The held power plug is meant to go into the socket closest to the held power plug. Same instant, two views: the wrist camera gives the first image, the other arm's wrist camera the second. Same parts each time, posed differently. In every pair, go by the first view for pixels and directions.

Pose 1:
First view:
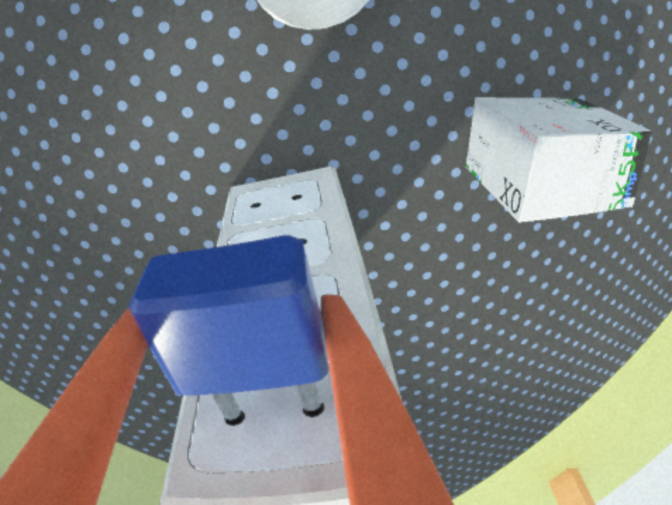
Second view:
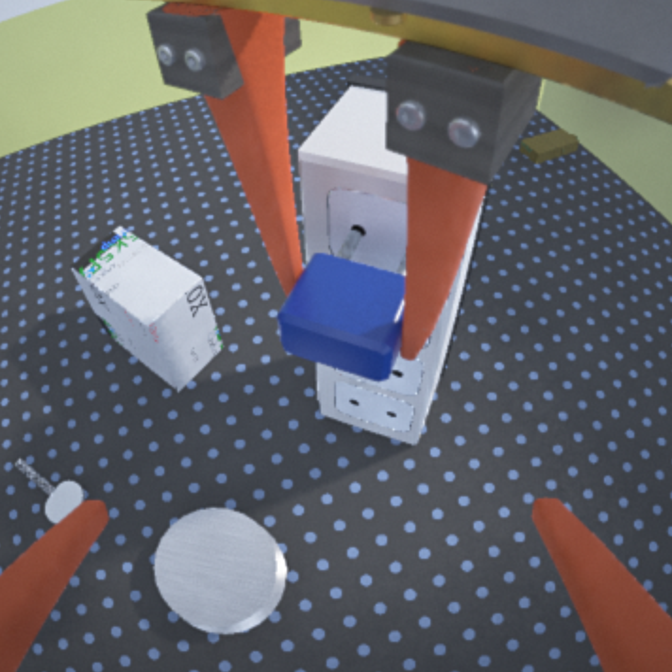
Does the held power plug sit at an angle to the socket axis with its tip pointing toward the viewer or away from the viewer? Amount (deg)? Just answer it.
0°

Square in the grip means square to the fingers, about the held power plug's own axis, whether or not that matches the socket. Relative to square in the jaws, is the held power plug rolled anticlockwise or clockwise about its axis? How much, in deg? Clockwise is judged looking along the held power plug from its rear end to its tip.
1° clockwise

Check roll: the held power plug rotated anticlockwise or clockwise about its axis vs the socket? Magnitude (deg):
0°

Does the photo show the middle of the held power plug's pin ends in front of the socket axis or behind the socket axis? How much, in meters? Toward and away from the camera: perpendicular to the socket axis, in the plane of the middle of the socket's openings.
0.0003 m in front

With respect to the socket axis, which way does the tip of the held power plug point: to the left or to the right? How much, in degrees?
0°

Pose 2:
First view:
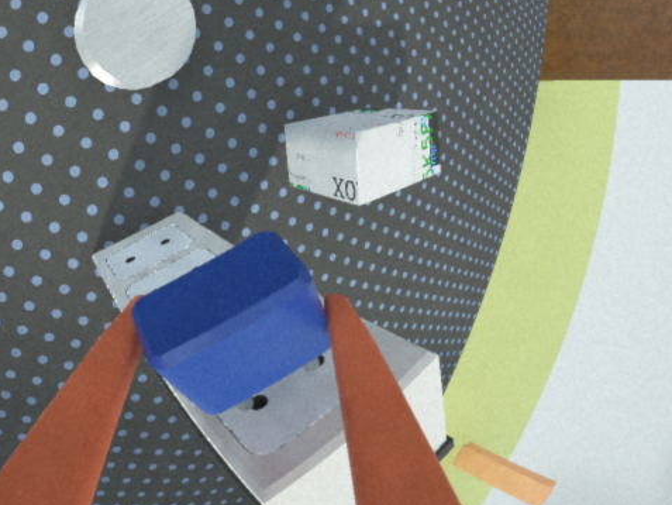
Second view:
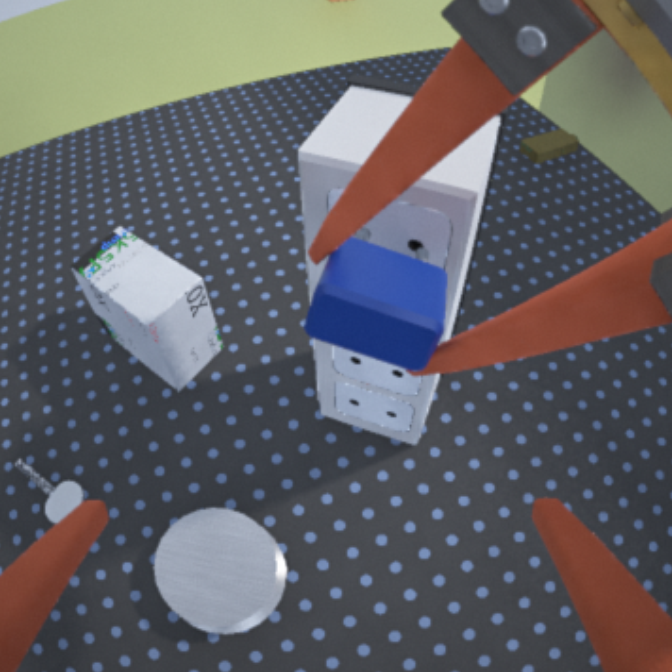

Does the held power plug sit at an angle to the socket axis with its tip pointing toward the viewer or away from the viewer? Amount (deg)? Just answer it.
17° away

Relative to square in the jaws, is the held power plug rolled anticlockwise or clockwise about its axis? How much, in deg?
28° anticlockwise

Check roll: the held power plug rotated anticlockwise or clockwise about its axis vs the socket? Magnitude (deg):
12° clockwise

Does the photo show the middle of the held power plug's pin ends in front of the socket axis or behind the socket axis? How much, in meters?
0.0036 m in front

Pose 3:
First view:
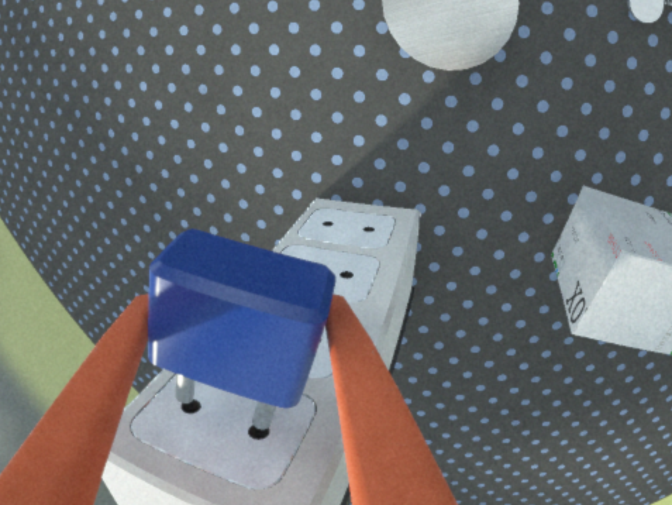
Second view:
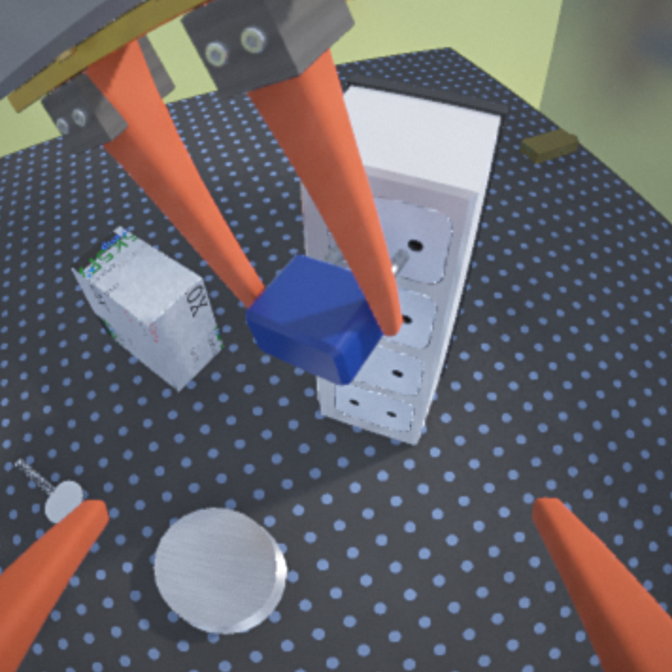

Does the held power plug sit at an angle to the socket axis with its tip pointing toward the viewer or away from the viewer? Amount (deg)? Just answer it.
4° away

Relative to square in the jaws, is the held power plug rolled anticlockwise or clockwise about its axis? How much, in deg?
14° clockwise

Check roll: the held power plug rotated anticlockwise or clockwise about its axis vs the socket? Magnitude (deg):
10° anticlockwise

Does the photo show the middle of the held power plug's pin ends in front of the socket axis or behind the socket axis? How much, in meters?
0.0023 m in front

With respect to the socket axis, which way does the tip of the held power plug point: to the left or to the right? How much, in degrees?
10° left

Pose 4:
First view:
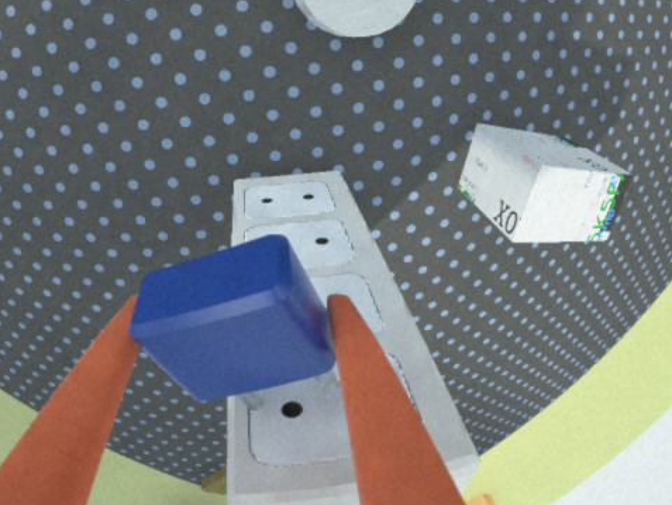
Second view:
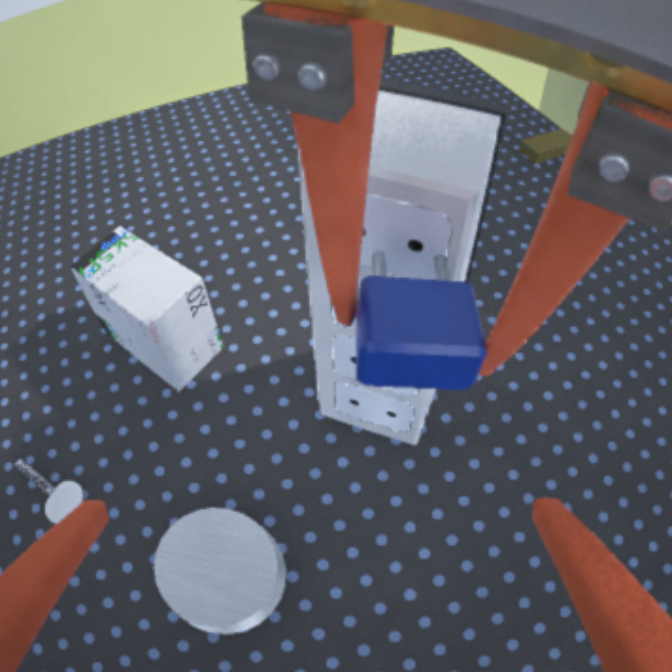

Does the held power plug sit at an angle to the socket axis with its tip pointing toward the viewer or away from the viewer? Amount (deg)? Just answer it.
8° away

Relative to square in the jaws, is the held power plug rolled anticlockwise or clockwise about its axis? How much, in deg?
1° anticlockwise

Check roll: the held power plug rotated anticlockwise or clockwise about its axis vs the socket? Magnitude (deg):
3° clockwise

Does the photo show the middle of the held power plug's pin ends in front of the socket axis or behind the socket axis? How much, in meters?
0.0004 m behind

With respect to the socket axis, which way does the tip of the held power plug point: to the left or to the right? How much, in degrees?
19° right

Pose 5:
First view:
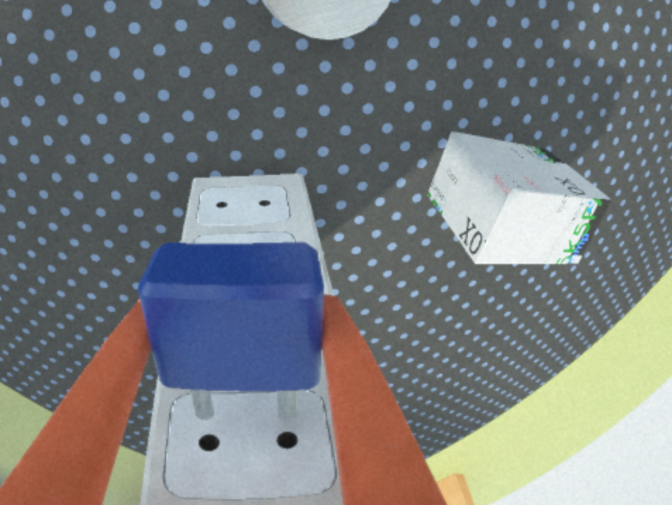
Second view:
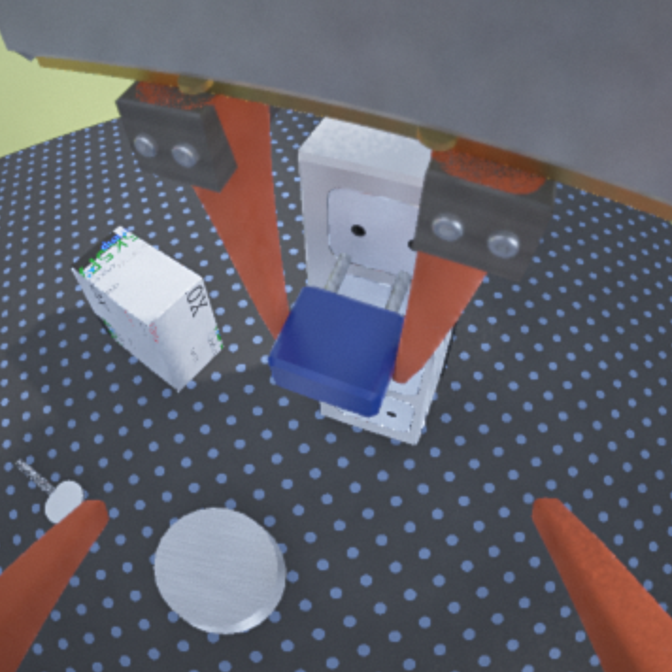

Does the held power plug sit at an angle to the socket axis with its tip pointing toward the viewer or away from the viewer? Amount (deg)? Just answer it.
8° toward

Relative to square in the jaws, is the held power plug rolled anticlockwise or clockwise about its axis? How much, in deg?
0°

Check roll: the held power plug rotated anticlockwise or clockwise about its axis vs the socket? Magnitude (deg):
3° clockwise

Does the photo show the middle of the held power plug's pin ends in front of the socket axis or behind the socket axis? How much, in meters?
0.0025 m behind

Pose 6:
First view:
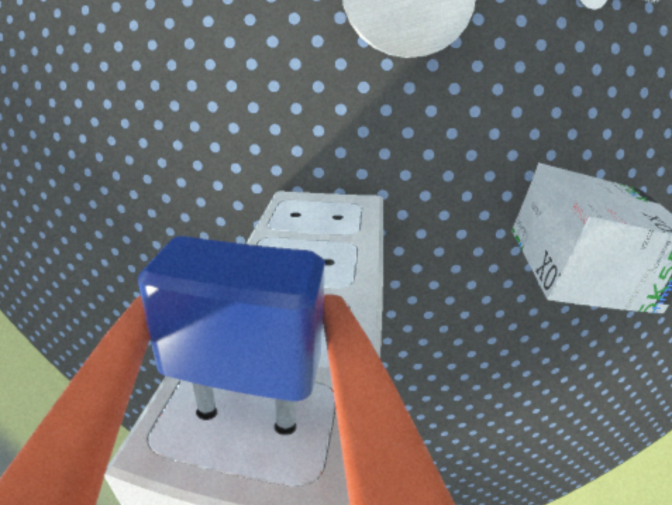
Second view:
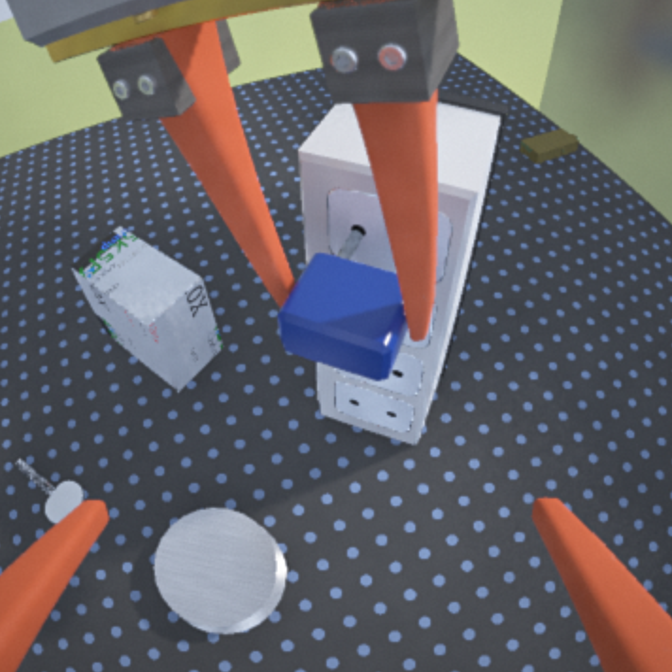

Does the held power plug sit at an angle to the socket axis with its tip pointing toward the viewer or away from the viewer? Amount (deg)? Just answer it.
0°

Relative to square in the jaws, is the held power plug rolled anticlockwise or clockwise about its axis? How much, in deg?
13° clockwise

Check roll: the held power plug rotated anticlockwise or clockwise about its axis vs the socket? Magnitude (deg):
0°

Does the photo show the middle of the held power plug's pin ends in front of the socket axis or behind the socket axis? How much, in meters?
0.0004 m behind

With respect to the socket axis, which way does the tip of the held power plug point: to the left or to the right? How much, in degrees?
0°
